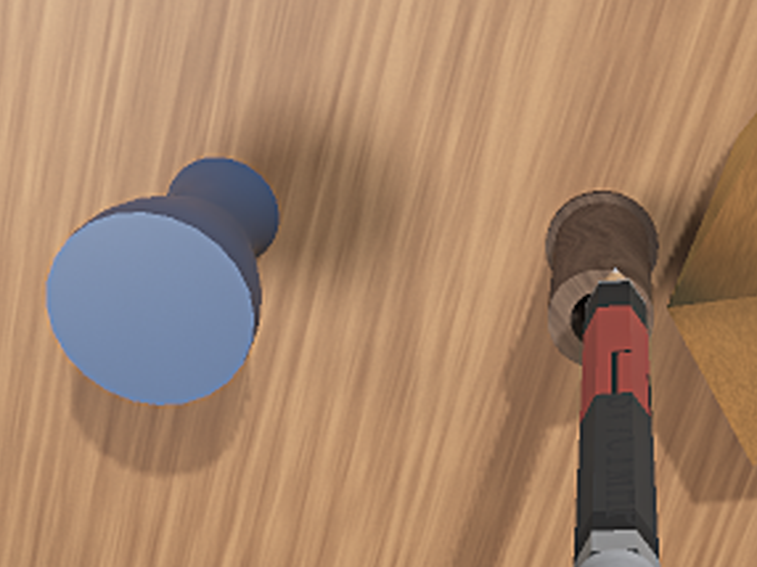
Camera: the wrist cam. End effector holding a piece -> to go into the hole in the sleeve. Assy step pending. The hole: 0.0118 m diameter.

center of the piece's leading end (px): (615, 271)
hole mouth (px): (600, 320)
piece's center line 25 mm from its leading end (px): (615, 322)
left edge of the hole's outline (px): (570, 319)
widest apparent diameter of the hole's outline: 61 px
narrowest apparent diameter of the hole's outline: 56 px
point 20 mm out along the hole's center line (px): (599, 360)
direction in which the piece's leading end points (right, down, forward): [-0.01, -0.46, 0.89]
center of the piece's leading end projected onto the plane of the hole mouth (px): (615, 255)

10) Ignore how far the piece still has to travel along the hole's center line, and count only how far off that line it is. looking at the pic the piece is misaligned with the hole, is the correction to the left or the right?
to the left

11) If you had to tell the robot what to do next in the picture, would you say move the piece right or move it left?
I'd say move it left.

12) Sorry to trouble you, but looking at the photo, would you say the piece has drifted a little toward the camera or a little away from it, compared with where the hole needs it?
toward

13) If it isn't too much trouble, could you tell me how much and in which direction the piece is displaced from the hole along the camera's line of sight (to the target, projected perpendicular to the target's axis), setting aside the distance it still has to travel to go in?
13.1 mm toward the camera

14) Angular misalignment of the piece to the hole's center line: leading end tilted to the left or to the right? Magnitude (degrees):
0°
